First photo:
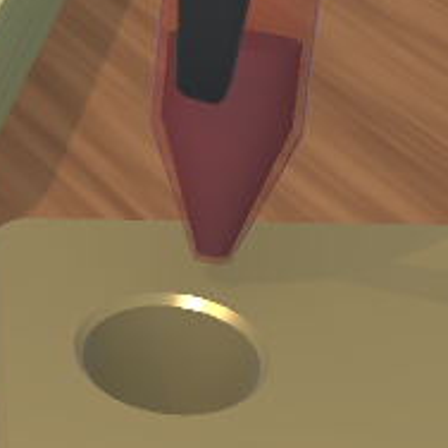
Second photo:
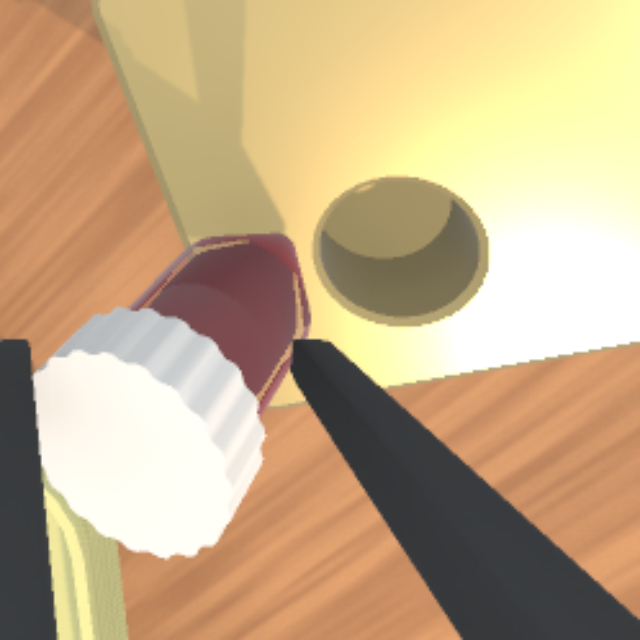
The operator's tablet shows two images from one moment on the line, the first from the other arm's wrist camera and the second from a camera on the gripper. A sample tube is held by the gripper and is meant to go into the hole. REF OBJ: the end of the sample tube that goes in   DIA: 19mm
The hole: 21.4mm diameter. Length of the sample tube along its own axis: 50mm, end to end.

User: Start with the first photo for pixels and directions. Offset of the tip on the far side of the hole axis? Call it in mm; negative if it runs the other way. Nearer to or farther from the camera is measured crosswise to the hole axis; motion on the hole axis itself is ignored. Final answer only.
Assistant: 16.1
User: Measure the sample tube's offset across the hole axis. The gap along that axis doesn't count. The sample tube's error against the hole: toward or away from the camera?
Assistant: Away
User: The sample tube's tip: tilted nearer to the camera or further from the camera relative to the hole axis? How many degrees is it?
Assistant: Nearer, 19°
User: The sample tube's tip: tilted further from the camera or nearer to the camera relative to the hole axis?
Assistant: Nearer
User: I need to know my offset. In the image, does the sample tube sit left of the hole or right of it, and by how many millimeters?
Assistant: Right of it, 3.5 mm
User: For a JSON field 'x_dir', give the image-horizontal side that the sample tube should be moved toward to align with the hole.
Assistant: left
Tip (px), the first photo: (211, 258)
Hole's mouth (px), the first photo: (171, 351)
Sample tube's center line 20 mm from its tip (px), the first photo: (228, 103)
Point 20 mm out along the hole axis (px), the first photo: (187, 212)
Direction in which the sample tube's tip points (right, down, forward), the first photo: [-0.05, 0.96, 0.28]
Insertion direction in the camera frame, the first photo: [0.00, 0.82, 0.57]
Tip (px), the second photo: (279, 247)
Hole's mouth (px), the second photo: (398, 253)
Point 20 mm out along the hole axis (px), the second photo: (420, 319)
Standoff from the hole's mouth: 3.0 mm
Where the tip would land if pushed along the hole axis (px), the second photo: (279, 239)
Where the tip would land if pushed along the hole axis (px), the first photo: (209, 278)
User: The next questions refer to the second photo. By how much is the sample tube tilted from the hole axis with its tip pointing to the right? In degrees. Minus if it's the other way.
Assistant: 19
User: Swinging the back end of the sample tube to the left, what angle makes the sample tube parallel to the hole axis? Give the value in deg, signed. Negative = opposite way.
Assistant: -19
